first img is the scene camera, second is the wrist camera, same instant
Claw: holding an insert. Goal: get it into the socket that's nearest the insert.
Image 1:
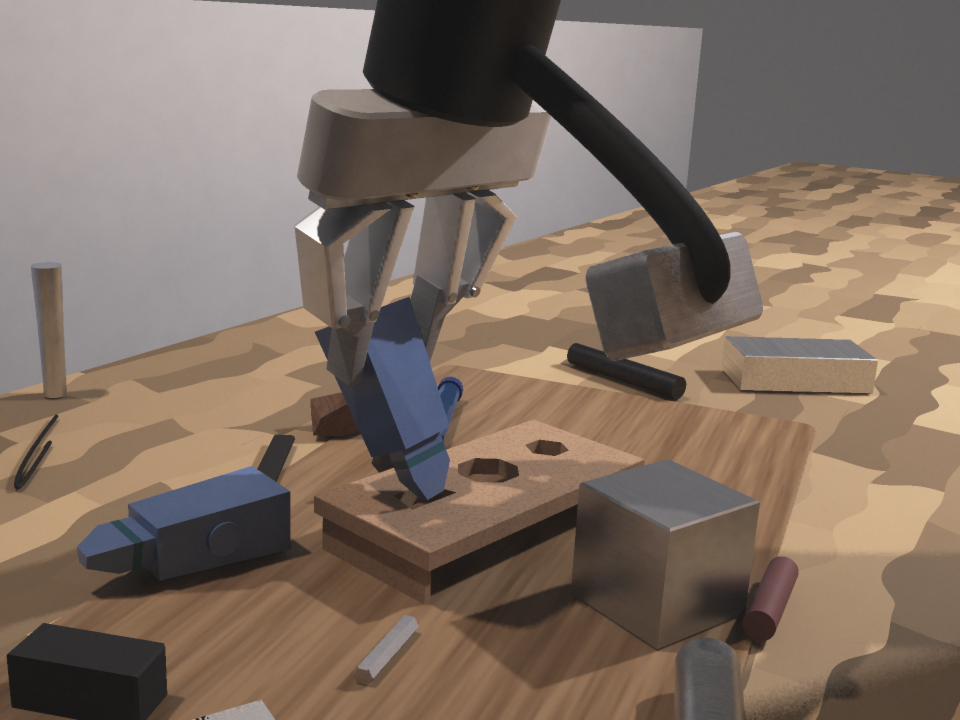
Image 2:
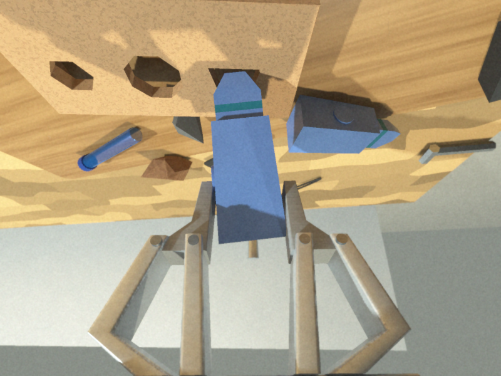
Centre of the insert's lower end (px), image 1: (431, 496)
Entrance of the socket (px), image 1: (422, 495)
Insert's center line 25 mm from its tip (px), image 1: (410, 440)
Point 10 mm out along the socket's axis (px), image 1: (422, 473)
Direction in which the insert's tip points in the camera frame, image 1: [0.35, 0.93, 0.07]
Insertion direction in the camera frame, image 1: [-0.05, 0.95, 0.30]
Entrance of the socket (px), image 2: (234, 80)
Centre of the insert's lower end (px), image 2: (235, 74)
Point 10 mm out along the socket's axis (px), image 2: (234, 95)
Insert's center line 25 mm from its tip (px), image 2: (240, 124)
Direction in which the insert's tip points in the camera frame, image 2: [-0.11, -0.99, -0.04]
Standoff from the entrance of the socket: 1.7 mm
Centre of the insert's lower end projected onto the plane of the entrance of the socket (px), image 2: (235, 72)
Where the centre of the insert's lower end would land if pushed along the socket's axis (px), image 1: (431, 499)
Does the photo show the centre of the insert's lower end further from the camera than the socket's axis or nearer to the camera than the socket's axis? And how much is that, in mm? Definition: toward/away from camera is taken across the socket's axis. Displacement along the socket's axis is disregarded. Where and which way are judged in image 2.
5.7 mm nearer
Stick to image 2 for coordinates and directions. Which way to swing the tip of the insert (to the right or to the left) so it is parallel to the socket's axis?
Right
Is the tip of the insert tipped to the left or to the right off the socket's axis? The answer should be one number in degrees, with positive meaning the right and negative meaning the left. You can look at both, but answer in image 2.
-7
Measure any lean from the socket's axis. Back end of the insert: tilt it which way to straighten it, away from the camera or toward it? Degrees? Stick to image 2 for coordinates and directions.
Toward the camera, 25°
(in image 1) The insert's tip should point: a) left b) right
a
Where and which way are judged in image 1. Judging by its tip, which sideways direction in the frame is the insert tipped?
Right
